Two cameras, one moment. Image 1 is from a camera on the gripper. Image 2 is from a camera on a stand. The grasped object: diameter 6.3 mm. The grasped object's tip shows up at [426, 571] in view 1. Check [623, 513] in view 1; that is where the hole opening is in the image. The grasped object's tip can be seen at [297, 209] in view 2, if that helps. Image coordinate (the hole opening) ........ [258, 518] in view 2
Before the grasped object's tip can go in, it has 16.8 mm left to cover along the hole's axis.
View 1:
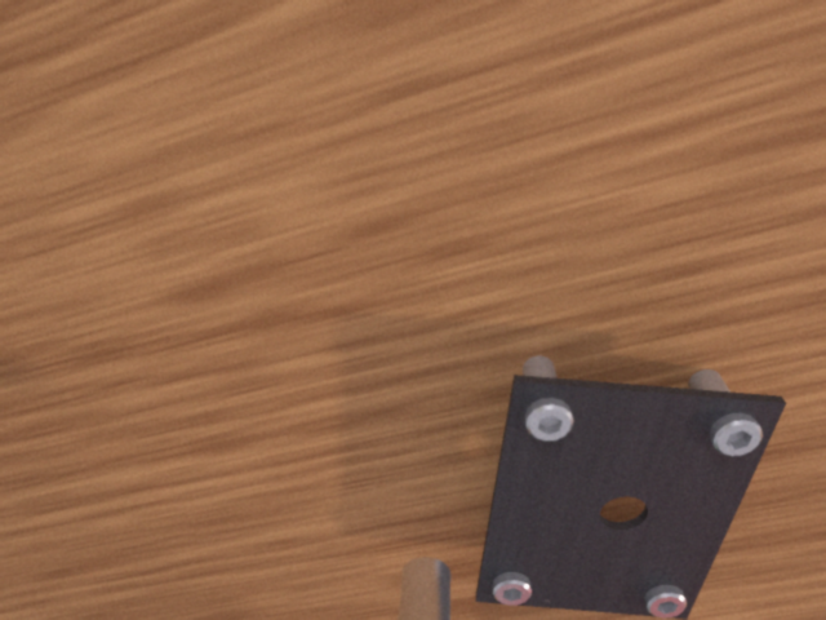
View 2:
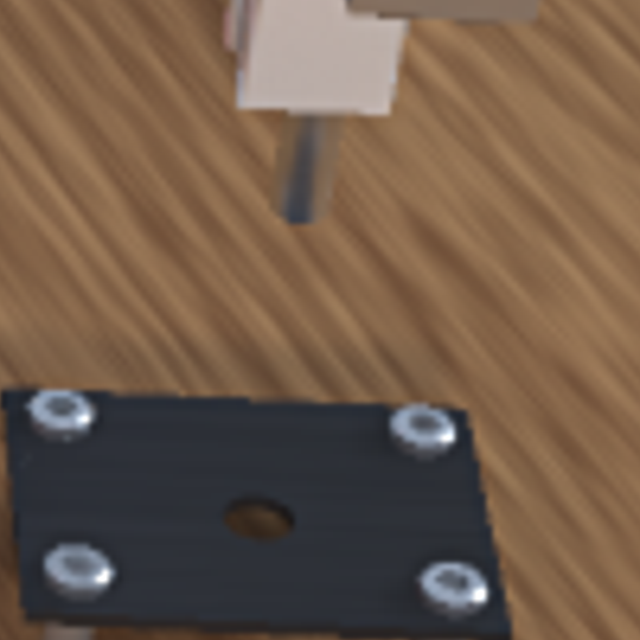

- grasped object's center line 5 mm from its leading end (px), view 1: [425, 607]
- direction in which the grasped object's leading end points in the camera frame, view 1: [0.05, -0.50, 0.87]
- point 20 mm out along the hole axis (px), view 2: [285, 356]
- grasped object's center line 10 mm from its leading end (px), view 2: [311, 128]
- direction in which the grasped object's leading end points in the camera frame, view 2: [-0.04, 0.78, 0.62]
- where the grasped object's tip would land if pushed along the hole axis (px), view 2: [276, 342]
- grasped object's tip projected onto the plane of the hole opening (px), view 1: [430, 475]

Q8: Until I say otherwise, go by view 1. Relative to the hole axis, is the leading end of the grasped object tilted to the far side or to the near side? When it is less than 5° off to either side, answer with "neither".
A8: neither

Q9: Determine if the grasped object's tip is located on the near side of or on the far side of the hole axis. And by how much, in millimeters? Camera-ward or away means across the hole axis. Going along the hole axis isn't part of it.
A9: 12 mm to the near side

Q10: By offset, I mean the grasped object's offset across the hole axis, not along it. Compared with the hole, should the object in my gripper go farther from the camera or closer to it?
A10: It should go farther from the camera.

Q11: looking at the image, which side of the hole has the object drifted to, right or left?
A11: left

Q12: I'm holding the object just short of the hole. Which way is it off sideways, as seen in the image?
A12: Left.

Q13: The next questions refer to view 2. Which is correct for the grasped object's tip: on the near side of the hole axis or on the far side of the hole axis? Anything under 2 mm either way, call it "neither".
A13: far side

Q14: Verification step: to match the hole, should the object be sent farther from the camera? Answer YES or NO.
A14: NO
